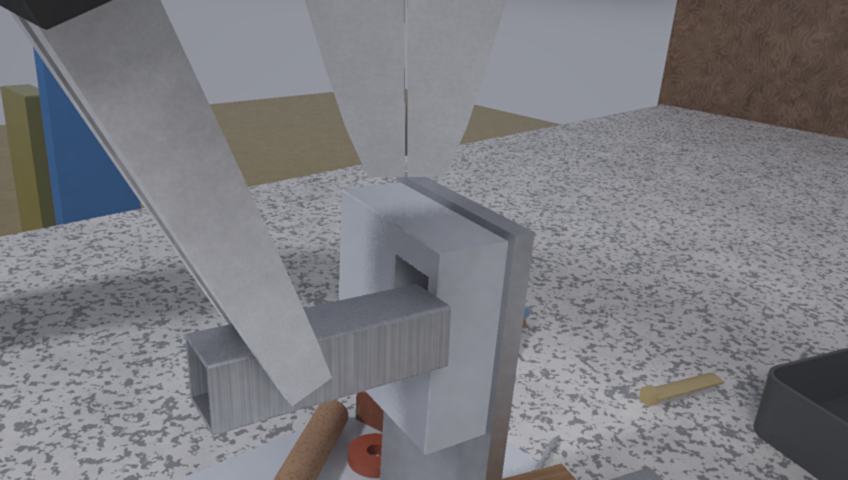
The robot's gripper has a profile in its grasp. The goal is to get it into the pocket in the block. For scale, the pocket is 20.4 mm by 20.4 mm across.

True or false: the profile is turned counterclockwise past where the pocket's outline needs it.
True
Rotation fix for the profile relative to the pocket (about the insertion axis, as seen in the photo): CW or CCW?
CW
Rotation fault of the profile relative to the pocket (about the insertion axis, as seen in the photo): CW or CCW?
CCW
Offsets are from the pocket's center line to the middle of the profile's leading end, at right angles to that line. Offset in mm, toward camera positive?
14.3 mm
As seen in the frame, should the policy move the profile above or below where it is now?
Above
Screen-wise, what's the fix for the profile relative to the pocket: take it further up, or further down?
Take it further up on the screen.
